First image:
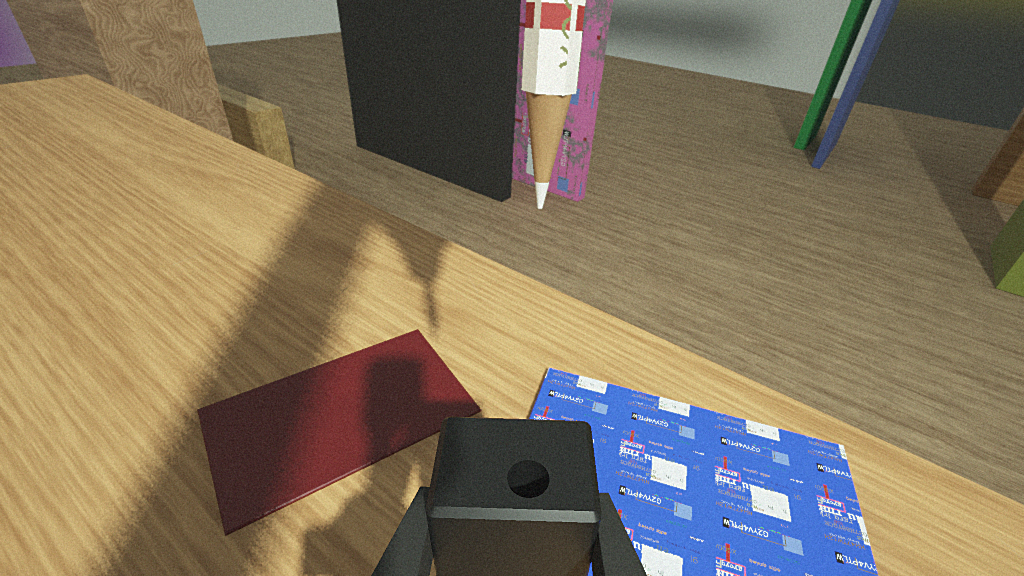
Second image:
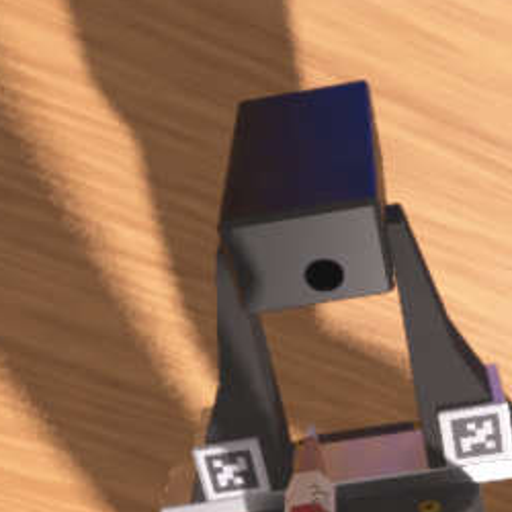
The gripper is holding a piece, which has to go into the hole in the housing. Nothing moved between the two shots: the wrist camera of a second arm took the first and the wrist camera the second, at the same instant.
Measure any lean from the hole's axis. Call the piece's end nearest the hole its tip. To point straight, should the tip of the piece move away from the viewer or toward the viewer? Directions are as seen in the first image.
away
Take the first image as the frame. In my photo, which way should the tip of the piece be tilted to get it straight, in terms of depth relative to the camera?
Away from the camera
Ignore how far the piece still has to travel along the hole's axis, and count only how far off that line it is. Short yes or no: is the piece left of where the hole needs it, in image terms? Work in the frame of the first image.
Yes
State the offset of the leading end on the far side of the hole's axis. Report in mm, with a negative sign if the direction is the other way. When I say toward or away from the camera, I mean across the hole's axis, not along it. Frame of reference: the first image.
8.8
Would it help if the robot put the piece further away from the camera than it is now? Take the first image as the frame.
No
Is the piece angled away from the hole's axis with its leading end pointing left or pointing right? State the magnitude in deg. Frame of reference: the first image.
1° left
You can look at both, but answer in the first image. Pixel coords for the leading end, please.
[539, 207]
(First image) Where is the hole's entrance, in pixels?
[528, 478]
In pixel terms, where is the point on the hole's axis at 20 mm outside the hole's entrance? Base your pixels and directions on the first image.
[532, 416]
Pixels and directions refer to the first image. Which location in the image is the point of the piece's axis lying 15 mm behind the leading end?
[547, 107]
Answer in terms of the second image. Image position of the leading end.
[311, 426]
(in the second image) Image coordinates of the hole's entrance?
[324, 275]
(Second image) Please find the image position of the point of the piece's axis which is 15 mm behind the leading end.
[310, 480]
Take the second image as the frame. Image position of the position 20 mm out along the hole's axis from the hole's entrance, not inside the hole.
[324, 329]
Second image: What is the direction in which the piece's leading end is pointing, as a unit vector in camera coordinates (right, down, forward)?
[-0.02, -0.46, 0.89]
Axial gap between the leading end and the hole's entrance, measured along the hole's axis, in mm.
59.2 mm
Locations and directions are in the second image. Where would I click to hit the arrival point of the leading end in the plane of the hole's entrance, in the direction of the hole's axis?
[314, 242]
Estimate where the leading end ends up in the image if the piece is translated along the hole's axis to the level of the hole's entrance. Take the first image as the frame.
[527, 443]
